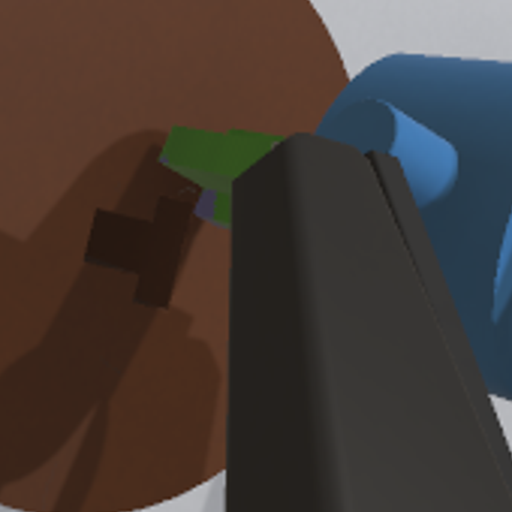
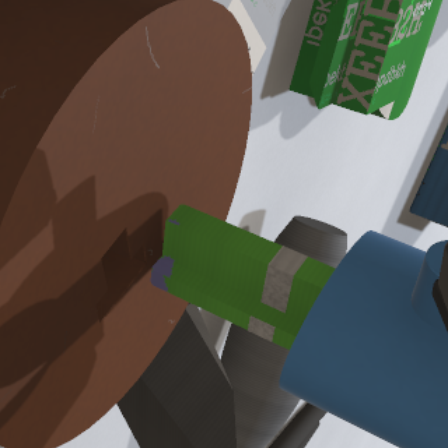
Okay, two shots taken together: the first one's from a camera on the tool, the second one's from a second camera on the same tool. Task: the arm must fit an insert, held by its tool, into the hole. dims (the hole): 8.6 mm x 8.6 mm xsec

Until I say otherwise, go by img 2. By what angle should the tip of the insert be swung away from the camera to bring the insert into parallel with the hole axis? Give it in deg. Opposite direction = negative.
4

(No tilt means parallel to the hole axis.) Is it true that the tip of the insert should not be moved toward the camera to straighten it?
Yes

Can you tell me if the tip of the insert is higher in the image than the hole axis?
yes

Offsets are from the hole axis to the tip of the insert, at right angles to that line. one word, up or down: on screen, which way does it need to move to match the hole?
down

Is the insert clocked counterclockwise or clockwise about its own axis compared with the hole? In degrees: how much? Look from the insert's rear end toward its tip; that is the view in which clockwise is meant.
12° clockwise

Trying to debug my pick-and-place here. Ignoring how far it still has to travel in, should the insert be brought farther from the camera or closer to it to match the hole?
Closer

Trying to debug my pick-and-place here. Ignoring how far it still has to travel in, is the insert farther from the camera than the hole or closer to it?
Farther

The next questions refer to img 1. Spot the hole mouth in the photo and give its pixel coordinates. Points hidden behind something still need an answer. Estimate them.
(136, 246)

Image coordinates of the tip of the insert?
(197, 162)

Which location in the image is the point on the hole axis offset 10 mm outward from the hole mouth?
(217, 274)

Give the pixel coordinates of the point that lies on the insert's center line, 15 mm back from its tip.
(344, 191)

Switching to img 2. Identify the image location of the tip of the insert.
(170, 237)

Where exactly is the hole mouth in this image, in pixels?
(119, 268)

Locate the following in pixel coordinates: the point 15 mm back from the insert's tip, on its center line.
(307, 298)

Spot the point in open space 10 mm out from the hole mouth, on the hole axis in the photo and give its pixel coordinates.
(208, 310)

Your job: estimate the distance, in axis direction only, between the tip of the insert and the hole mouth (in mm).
1

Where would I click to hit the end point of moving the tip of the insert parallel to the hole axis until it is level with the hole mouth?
(162, 233)

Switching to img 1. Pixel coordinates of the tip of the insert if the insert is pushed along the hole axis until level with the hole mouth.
(190, 161)
